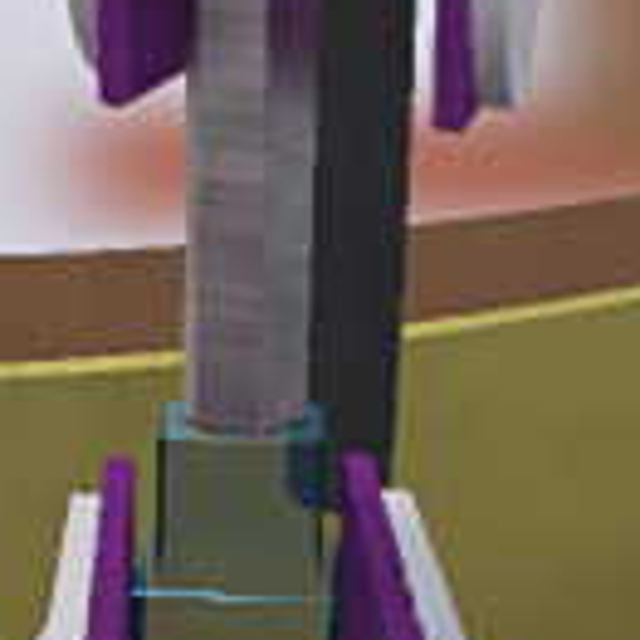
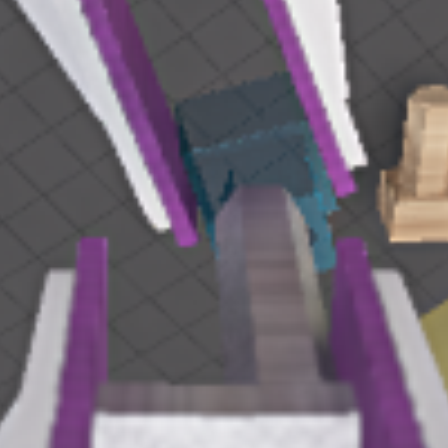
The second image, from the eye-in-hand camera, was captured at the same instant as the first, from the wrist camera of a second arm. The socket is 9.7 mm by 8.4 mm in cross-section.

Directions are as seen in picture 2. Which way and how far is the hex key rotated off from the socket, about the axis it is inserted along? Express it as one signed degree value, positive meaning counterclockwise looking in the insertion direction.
-18°
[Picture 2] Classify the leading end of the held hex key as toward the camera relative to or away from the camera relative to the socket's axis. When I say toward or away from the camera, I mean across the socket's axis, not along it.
toward
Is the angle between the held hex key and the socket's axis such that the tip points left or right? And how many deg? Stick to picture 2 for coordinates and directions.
1° right
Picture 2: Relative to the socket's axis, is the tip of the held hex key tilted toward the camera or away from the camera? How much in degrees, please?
11° away
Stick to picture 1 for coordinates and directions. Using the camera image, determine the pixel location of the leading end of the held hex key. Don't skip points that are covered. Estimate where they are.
(243, 412)
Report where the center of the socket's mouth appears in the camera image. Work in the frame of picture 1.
(241, 420)
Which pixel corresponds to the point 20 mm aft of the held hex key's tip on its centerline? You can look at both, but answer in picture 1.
(248, 153)
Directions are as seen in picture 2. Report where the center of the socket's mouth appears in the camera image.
(272, 245)
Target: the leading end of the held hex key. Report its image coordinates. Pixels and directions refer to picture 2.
(259, 217)
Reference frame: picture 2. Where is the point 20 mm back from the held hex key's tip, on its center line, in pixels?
(272, 311)
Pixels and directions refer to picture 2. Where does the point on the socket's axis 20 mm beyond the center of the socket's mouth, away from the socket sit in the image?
(297, 368)
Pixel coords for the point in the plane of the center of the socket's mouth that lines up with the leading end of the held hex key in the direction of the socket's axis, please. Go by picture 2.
(256, 203)
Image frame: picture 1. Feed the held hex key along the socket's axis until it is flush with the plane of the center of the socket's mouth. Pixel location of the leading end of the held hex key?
(243, 444)
